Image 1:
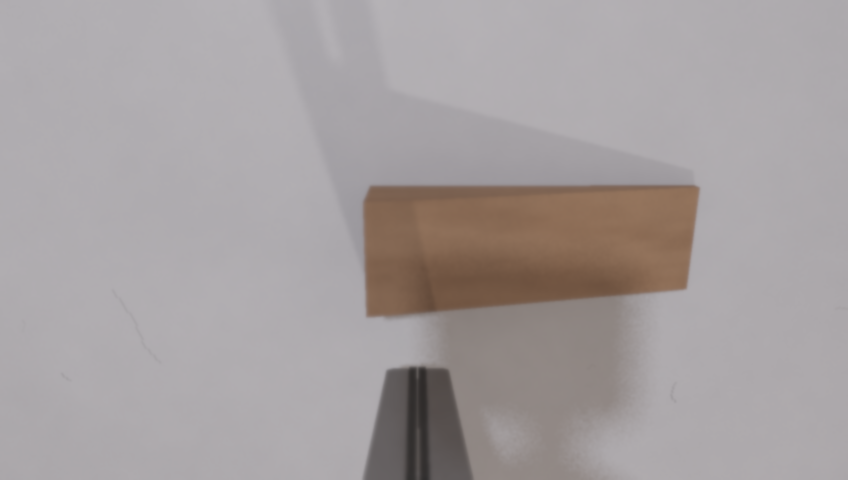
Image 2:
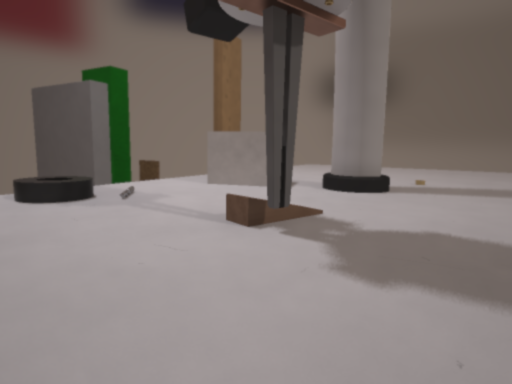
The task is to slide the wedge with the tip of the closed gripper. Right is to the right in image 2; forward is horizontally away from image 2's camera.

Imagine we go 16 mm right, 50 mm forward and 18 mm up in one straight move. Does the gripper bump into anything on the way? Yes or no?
No
